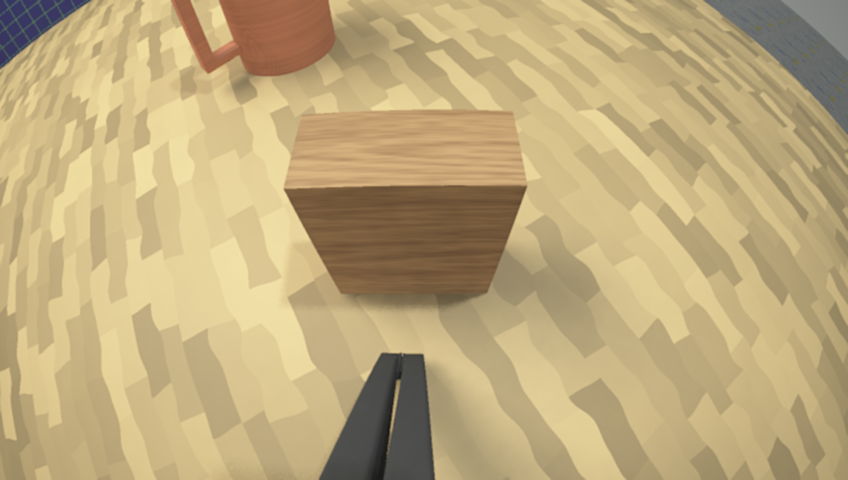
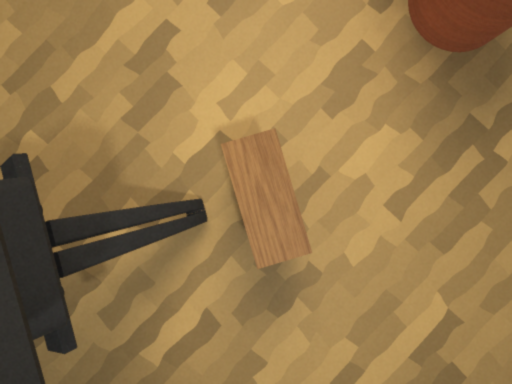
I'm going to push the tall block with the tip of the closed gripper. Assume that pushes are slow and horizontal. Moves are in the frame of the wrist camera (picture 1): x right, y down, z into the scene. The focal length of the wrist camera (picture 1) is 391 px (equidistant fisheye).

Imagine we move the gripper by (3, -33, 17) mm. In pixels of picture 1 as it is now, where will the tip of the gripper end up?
(412, 268)

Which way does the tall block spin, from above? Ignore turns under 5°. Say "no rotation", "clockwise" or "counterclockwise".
no rotation
